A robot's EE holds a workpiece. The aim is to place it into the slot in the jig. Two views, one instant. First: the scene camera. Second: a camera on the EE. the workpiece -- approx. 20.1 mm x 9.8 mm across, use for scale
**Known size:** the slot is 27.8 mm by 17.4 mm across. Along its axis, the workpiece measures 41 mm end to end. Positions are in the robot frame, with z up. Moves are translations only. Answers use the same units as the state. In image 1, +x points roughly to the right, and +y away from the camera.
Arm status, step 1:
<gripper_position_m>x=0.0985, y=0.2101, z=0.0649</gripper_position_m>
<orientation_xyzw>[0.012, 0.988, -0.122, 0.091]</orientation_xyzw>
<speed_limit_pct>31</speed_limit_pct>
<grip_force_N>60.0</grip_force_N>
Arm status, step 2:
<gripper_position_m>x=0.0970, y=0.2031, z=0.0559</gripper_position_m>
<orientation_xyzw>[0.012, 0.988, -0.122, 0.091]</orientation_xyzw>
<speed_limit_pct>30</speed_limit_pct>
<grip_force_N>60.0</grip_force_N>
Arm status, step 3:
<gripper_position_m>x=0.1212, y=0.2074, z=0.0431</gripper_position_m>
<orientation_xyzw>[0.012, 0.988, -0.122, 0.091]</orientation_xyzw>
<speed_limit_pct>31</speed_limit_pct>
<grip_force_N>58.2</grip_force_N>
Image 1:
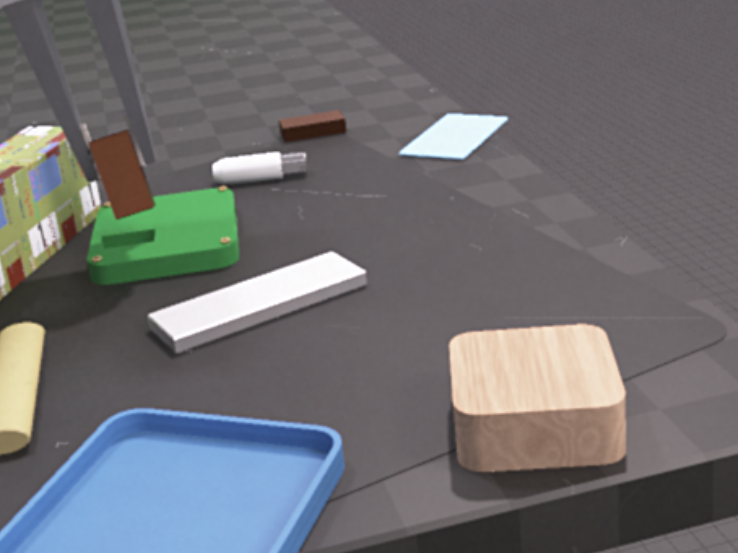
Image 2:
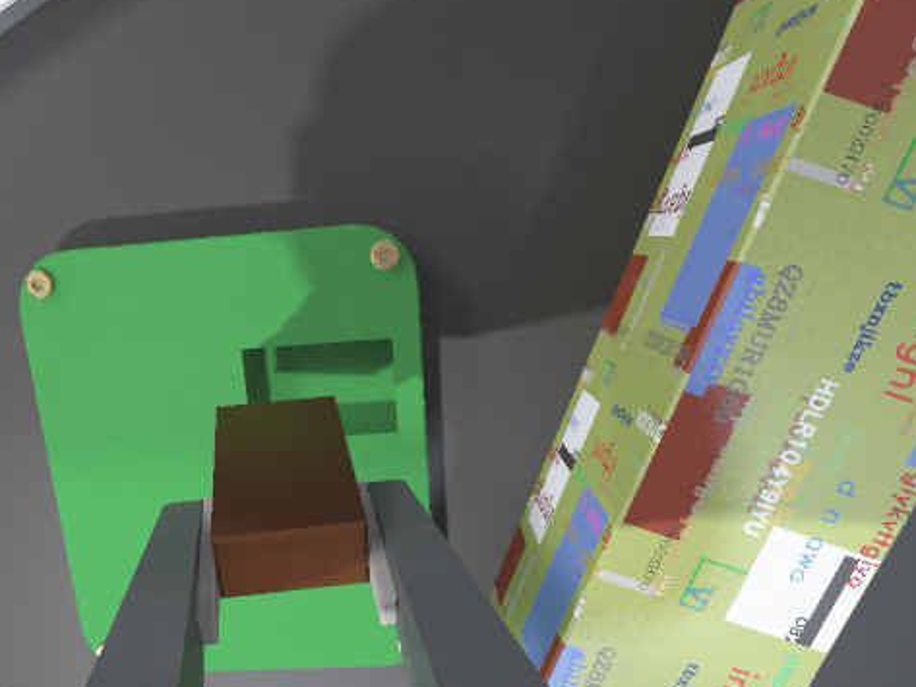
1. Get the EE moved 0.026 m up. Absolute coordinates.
x=0.1212, y=0.2074, z=0.0691
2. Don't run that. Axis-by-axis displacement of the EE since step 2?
x=0.0242, y=0.0043, z=-0.0128
